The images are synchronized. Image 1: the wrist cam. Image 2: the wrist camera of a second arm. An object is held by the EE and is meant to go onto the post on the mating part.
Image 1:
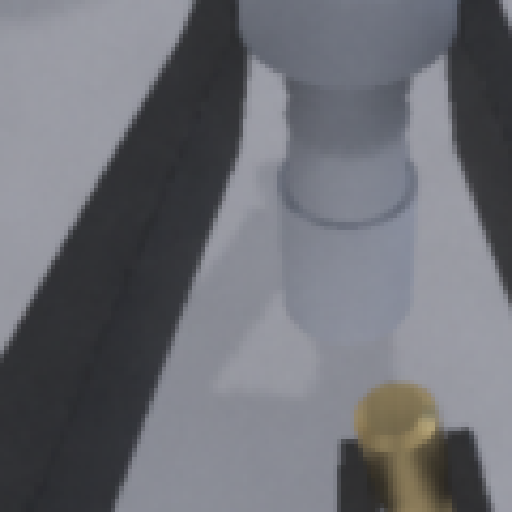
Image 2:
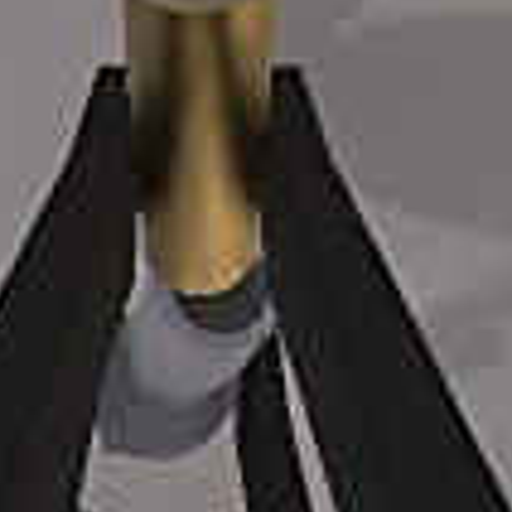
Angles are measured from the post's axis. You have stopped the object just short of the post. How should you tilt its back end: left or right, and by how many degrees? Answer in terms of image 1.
Left, 11°

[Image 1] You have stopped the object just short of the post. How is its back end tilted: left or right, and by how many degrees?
Right, 11°

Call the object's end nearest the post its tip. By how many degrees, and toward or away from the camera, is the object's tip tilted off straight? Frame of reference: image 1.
2 degrees, toward the camera.

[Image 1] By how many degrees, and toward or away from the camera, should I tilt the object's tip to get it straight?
2 degrees, away from the camera.

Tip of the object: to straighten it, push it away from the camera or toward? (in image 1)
Away

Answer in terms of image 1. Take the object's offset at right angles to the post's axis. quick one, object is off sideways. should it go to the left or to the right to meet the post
to the right

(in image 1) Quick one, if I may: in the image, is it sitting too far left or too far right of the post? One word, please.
left

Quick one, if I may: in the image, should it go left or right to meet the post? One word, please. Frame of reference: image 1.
right

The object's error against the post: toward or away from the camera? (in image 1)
Away

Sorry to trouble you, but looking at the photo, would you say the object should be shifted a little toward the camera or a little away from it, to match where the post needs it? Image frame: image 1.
toward
